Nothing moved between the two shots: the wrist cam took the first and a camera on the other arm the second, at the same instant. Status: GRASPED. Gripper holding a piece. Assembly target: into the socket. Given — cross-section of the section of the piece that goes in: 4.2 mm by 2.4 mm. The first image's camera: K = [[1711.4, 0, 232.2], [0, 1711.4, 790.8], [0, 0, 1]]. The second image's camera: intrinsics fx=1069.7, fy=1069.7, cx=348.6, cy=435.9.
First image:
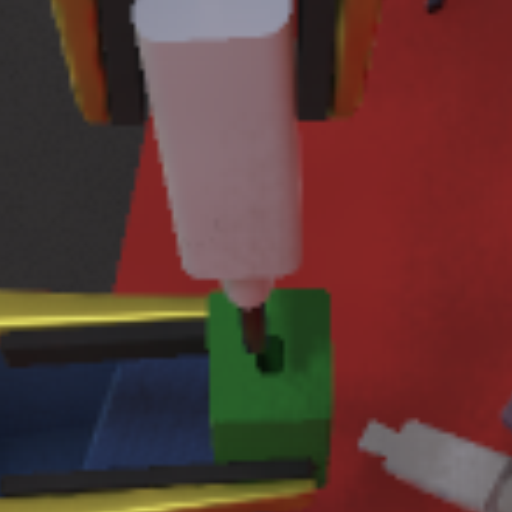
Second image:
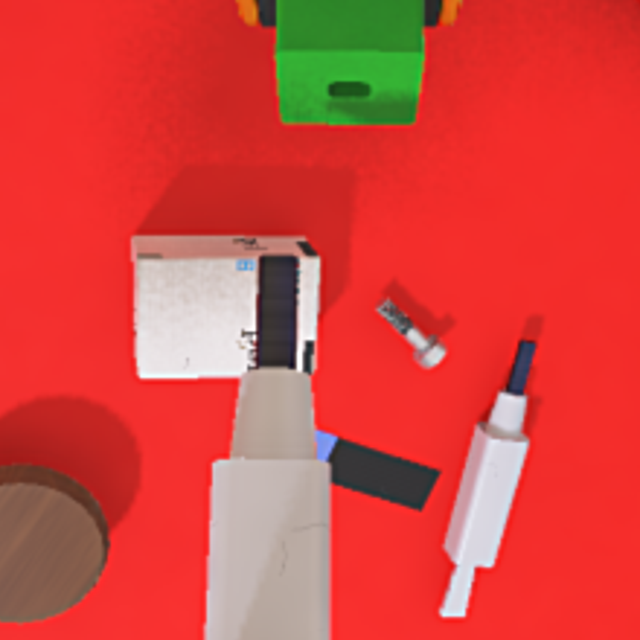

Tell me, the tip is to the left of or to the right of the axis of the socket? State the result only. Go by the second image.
left

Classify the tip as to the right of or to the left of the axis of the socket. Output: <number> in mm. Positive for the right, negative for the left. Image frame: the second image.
-7.3

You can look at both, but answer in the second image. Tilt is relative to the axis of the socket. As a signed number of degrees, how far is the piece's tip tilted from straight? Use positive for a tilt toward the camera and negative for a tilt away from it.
-2°

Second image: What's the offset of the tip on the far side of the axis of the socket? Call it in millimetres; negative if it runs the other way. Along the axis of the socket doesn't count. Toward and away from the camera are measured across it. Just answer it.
-1.5

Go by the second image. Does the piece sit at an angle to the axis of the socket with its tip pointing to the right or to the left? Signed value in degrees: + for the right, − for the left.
0

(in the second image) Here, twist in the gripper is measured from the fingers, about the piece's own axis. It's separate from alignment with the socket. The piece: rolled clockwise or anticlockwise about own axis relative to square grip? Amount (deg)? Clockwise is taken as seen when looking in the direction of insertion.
Hard to tell from this view: probably between 11° clockwise and 18° anticlockwise. A closer look or another angle would help.

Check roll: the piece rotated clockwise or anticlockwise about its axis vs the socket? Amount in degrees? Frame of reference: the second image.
Can't tell exactly from this view: somewhere between 18° clockwise and 11° anticlockwise. I'd look again from closer, or from another side.
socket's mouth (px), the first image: (270,354)
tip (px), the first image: (255,334)
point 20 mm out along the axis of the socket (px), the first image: (269,270)
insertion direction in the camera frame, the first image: [0.02, 0.17, 0.98]
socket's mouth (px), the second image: (349,90)
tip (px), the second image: (278,259)
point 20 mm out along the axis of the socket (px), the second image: (348,256)
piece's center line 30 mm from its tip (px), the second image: (271,545)
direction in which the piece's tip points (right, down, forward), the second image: [0.00, -0.95, 0.31]
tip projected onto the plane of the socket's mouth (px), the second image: (282,80)
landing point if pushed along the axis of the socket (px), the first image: (257,416)

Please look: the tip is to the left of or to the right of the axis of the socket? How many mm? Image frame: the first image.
left, 1.5 mm
